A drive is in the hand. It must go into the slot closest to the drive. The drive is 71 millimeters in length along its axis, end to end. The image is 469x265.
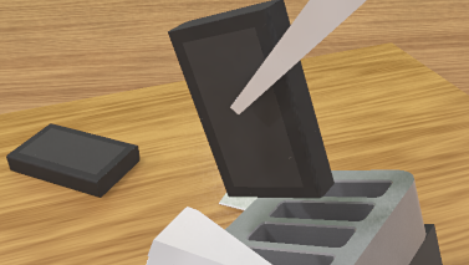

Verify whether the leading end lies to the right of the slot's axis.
No
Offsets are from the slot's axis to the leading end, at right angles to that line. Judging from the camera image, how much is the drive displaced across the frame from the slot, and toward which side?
2.2 mm toward the left
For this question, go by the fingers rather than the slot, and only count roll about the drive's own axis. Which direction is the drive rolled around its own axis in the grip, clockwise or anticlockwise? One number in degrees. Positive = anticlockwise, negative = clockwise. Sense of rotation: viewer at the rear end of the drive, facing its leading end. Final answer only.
-17
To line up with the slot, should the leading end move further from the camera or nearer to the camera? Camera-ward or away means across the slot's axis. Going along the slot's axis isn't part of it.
Nearer
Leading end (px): [278, 189]
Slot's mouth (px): [298, 233]
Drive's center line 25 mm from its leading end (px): [260, 133]
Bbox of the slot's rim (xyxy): [245, 222, 356, 247]
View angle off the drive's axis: 65°
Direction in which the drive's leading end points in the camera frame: [0.33, 0.85, 0.42]
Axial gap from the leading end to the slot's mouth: 21.0 mm
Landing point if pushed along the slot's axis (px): [293, 233]
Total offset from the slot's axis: 2.7 mm
